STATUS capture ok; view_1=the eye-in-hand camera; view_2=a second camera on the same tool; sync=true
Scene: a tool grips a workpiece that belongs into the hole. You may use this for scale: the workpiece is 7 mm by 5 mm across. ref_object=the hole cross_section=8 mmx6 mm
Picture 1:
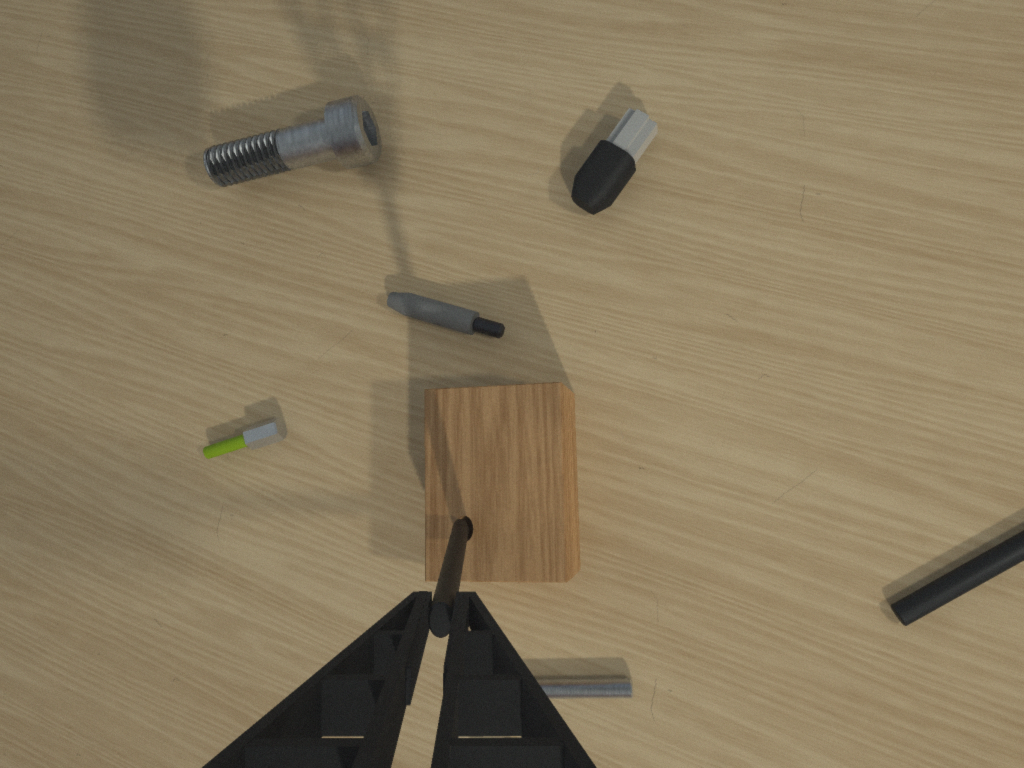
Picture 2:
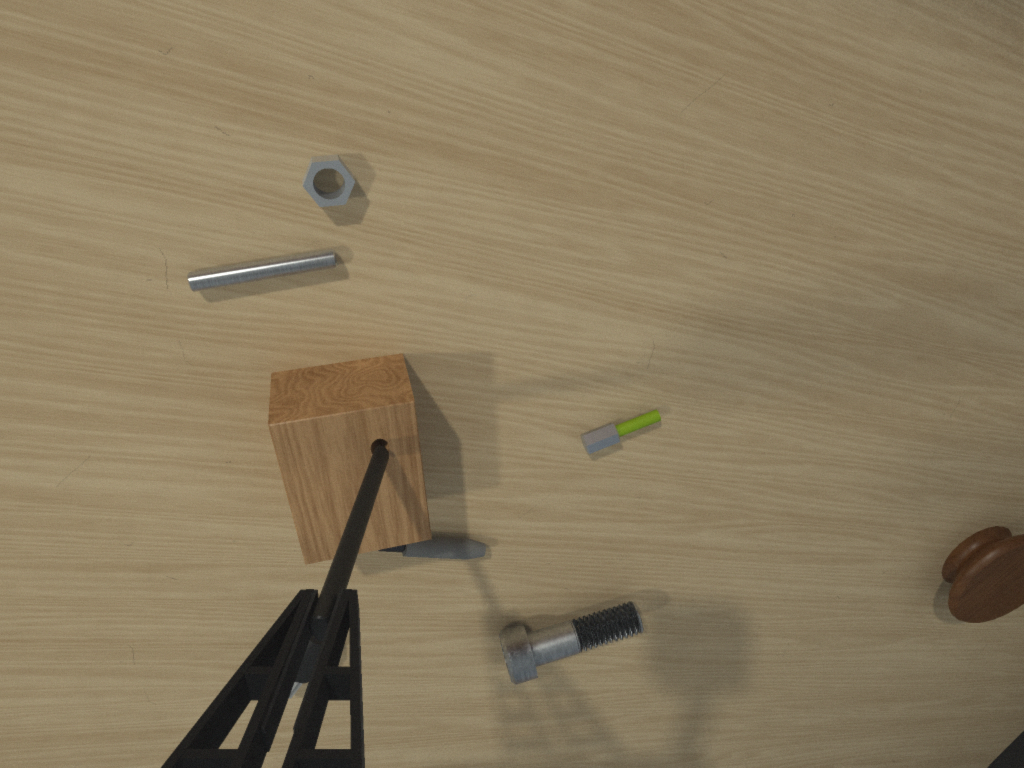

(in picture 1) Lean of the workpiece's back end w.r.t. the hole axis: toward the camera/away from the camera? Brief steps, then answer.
Tip at [460, 530]
50 mm back along its center line: [449, 579]
If it were straight, that would be at [397, 544]
The difference has a component of 41.8 px toward the camera
At about 4.1 px/mm, that's 41.8 / 4.1 = 10.2 mm
Its back end leans asin(10.2 / 50) = 12° that way, so its tip points away from the camera
Final answer: toward
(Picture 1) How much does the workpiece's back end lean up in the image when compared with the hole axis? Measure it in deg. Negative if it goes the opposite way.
-12
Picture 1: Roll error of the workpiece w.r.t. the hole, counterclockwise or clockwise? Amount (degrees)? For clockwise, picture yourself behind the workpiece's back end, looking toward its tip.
3° clockwise
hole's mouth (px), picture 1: [463, 528]
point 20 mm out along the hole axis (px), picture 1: [443, 533]
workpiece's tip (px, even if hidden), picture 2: [381, 454]
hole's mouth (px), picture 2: [380, 448]
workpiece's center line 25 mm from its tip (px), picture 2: [366, 498]
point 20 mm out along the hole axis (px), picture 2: [386, 488]
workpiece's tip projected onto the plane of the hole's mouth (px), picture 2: [380, 448]
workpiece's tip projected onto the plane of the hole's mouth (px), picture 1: [463, 529]
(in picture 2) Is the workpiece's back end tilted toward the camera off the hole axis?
yes
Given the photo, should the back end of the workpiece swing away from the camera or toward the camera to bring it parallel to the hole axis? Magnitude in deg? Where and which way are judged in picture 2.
9° away
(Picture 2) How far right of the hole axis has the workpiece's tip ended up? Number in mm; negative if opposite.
+0.1
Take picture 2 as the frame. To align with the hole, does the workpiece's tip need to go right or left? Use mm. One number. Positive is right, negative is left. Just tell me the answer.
-0.1
